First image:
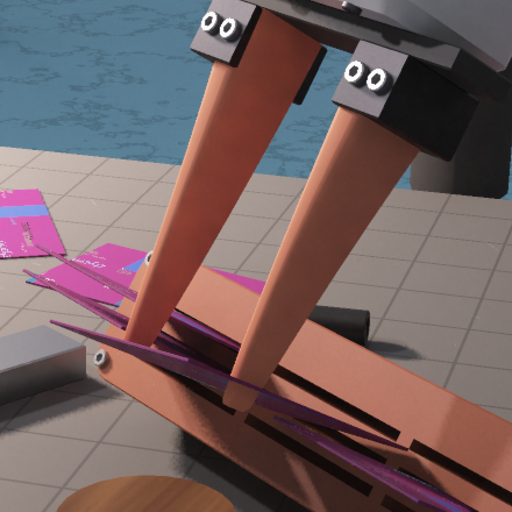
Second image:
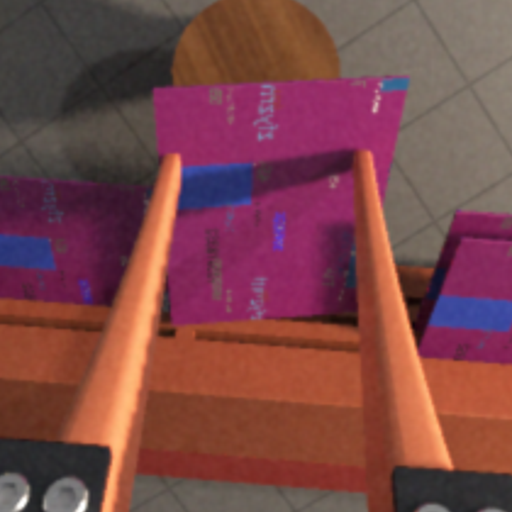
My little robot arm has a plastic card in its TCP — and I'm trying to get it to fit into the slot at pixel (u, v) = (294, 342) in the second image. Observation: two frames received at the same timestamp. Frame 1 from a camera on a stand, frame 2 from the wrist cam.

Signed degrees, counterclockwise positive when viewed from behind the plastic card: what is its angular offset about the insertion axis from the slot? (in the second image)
+9.4
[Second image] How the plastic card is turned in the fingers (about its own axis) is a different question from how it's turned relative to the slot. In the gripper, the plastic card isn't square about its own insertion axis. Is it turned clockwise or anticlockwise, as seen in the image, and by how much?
anticlockwise, 9.4°
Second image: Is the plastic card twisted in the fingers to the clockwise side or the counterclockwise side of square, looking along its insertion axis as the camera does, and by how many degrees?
the counterclockwise side, 9.4 degrees
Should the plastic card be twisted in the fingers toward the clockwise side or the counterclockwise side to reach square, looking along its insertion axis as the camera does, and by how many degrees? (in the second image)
the clockwise side, 9.4 degrees
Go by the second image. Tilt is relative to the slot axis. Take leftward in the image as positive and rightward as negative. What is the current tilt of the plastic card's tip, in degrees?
-1.6°
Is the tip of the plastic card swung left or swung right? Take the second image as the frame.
It's swung right.
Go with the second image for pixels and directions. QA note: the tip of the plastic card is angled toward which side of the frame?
Right
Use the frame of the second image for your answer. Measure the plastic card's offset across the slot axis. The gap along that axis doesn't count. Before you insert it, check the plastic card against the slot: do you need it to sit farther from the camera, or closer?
Closer
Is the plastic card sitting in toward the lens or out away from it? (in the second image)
out
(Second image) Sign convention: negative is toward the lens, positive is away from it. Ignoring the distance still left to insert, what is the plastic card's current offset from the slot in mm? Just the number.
5.4
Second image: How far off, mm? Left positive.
8.5 mm
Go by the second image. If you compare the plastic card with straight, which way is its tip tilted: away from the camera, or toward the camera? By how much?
Toward the camera, 1.6 degrees
